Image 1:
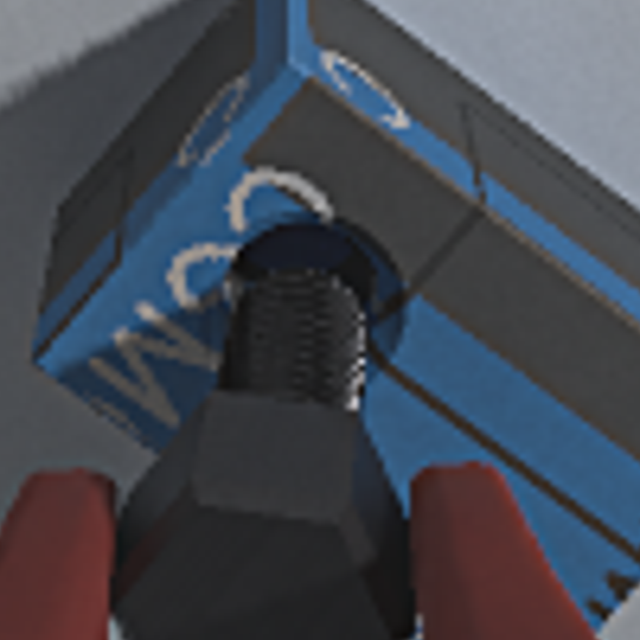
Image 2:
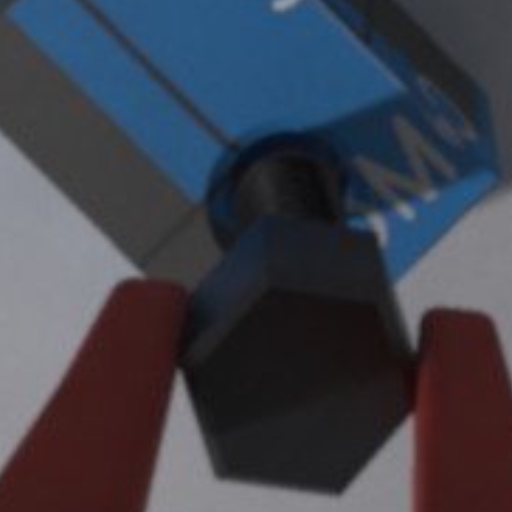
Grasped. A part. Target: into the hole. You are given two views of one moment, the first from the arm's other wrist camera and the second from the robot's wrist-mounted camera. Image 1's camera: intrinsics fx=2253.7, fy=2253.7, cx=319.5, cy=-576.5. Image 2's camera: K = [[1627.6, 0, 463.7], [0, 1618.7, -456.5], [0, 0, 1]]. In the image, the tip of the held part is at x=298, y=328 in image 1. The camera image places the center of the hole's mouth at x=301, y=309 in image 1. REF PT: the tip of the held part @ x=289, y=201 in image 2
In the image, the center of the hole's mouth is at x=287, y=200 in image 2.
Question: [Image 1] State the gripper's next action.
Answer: Tilt the part's back end 5° right, pivoting on its tip. Then slide it straight in.

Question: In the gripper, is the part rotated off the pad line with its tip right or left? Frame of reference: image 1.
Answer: right
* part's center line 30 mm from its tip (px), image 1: x=258, y=602
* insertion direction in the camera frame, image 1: [-0.03, -0.13, 0.99]
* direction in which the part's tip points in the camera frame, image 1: [0.07, -0.12, 0.99]
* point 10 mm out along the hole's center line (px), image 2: x=279, y=246
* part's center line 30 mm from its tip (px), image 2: x=301, y=374
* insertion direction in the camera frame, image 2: [-0.04, 0.01, 1.00]
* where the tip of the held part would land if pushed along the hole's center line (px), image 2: x=290, y=194
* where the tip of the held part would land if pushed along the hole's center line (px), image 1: x=298, y=316

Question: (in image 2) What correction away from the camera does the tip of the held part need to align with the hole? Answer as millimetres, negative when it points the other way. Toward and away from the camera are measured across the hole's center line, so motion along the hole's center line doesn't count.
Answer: 1

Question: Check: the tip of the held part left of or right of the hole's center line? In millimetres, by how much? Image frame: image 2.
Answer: 0 mm

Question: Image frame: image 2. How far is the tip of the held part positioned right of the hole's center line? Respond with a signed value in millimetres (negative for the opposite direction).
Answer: 0
